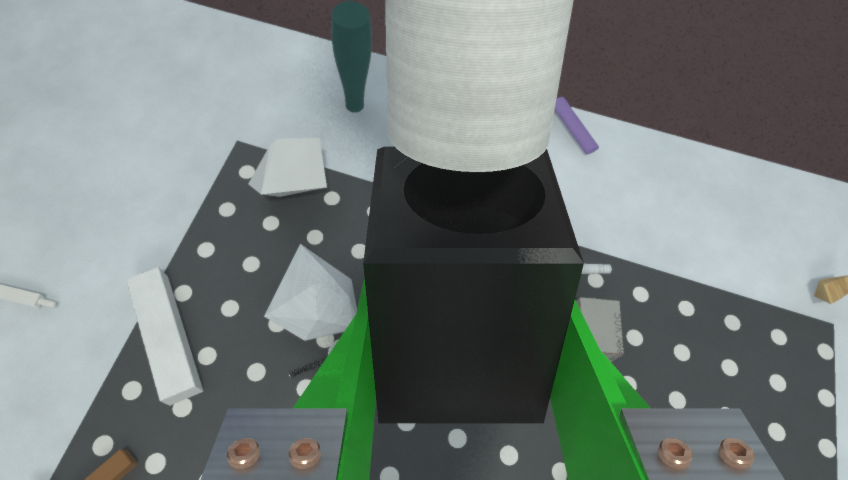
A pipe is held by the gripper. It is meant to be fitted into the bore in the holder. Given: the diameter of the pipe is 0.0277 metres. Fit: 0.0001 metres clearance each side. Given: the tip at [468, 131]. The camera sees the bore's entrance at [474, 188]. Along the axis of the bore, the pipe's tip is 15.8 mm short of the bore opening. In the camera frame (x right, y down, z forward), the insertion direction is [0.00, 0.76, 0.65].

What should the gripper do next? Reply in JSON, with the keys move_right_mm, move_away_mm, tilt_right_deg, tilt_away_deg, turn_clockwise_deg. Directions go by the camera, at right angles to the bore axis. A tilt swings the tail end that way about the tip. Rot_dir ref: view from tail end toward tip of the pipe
{"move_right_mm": 1.8, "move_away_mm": 5.6, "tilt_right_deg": -1, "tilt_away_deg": -3, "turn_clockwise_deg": 0}
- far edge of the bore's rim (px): [476, 152]
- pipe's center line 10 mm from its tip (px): [472, 74]
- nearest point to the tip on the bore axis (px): [479, 116]
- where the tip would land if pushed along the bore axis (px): [463, 205]
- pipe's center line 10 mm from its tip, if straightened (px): [471, 76]
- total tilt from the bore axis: 4°
